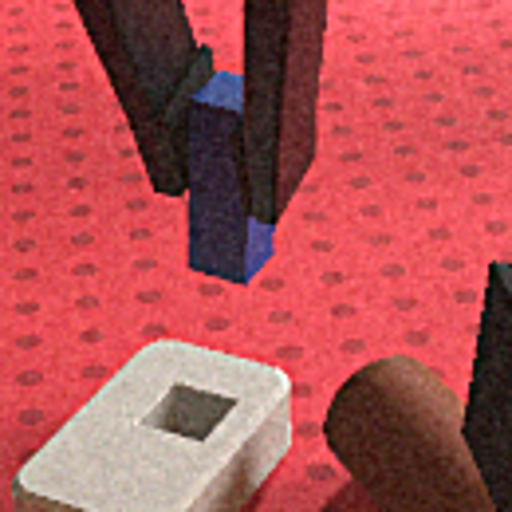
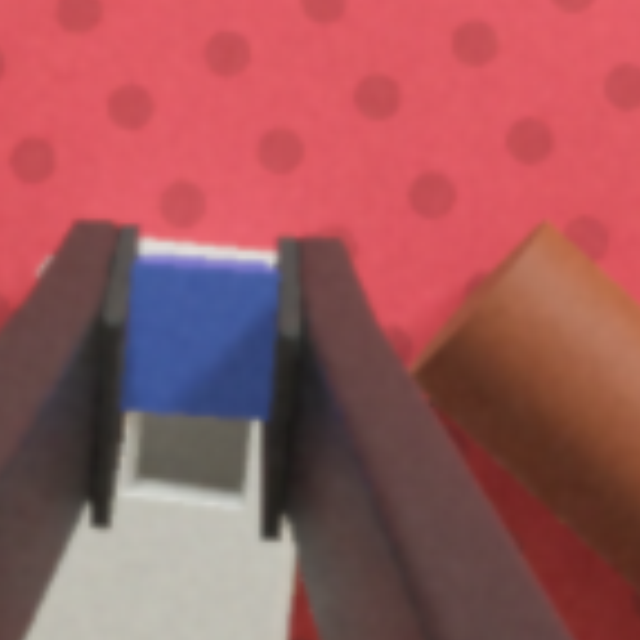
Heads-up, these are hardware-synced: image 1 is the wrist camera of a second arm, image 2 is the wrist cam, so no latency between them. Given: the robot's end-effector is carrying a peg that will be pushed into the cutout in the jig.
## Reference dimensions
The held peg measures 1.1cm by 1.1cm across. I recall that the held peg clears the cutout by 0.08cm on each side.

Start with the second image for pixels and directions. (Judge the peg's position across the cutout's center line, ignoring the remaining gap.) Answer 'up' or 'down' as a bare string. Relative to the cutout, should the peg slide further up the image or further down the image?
down

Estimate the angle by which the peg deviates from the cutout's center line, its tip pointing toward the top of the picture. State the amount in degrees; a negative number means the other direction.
0

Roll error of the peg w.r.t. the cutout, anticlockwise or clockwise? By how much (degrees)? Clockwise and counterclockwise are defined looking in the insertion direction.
anticlockwise, 2°
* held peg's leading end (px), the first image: (230, 261)
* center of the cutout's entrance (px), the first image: (187, 411)
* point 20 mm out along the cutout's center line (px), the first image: (181, 314)
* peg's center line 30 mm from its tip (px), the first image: (235, 107)
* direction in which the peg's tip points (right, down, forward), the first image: [0.01, 0.90, 0.44]
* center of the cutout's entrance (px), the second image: (188, 437)
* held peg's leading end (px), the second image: (202, 316)
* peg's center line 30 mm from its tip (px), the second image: (200, 338)
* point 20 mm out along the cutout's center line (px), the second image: (168, 461)
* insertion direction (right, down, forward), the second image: [0.04, 0.11, 0.99]
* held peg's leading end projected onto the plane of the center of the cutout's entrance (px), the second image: (221, 305)
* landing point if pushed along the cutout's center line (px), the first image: (235, 372)
